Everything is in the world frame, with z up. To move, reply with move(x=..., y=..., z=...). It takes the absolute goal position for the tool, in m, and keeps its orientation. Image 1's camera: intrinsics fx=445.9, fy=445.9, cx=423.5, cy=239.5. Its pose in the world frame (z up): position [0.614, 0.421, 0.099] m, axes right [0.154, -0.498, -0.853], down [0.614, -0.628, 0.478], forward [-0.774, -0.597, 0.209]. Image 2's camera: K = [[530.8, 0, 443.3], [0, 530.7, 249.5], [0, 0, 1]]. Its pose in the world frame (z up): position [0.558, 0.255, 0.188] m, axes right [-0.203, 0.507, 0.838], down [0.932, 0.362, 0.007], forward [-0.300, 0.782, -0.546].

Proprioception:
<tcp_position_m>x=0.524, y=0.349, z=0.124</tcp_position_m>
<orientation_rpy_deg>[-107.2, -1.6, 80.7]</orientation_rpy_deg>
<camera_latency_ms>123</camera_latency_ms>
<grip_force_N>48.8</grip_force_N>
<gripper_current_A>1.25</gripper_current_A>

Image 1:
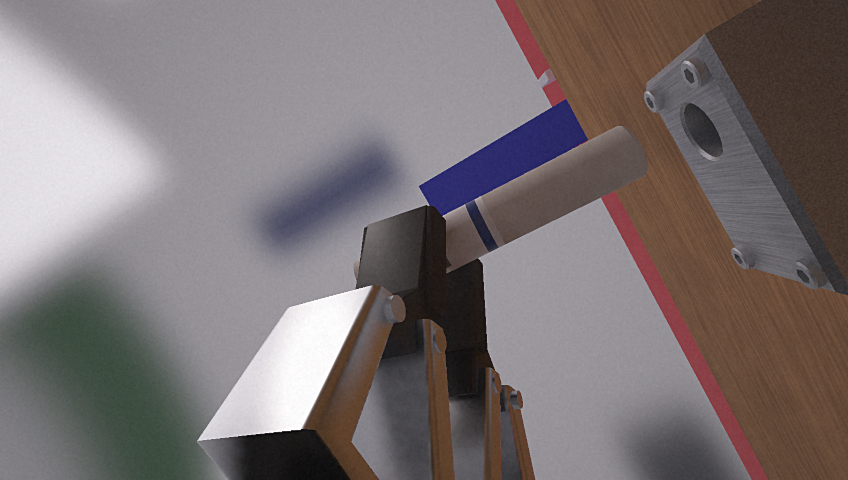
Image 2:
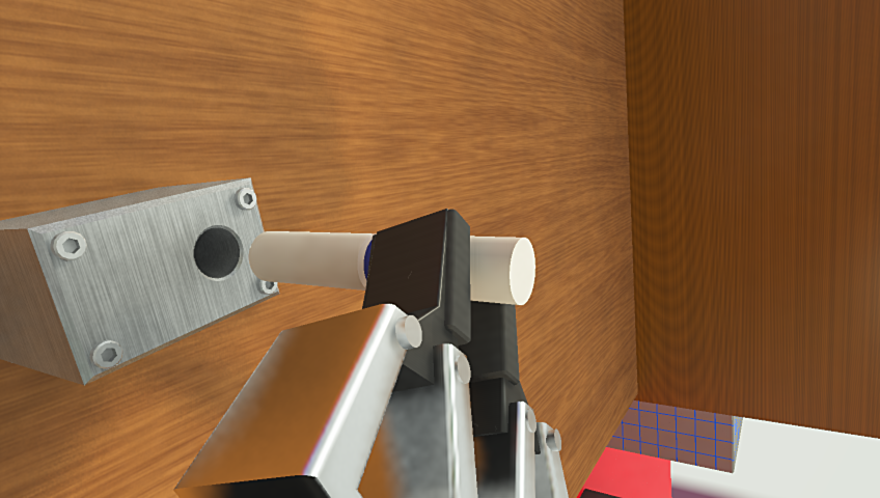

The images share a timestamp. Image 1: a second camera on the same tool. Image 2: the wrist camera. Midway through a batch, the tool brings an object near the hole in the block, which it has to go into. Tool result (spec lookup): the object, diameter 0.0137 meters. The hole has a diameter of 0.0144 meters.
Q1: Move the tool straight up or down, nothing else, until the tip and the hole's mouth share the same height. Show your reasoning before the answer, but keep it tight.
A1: Now at x=0.524, y=0.349, z=0.124
Move by x=0.000, y=0.000, z=-0.015
x: 0.524 + 0.000 = 0.524
y: 0.349 + 0.000 = 0.349
z: 0.124 - 0.015 = 0.109
Final answer: move(x=0.524, y=0.349, z=0.109)
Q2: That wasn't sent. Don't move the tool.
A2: move(x=0.524, y=0.349, z=0.124)
